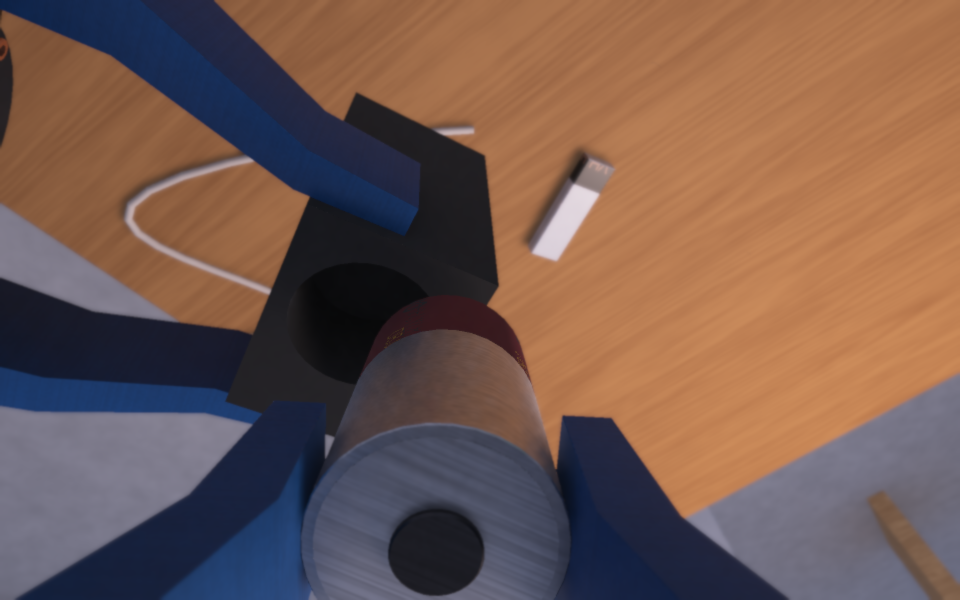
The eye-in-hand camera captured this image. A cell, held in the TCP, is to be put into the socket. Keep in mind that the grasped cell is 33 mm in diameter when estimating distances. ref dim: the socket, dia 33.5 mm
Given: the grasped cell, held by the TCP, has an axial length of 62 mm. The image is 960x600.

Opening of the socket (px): (363, 328)
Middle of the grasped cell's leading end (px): (447, 370)
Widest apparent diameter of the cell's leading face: 156 px
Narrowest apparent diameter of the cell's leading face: 145 px
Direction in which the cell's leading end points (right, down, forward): [-0.03, -0.25, 0.97]
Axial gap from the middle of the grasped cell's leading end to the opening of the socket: 10.3 mm
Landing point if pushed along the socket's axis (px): (447, 340)
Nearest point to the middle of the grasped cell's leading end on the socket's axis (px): (358, 357)
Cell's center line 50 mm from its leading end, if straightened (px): (443, 587)
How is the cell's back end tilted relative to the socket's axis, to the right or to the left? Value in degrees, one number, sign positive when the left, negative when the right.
3
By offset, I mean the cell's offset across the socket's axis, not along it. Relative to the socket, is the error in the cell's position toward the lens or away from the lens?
Away from the lens
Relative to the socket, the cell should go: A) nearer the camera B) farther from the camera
A
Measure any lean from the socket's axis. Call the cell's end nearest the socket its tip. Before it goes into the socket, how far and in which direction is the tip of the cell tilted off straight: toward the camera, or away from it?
19° away from the camera
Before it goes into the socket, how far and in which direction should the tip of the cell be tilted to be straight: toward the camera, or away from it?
19° toward the camera
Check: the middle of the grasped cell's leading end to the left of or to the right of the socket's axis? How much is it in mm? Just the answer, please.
Right, 18.7 mm
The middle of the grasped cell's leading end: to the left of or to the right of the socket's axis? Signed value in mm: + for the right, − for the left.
18.7
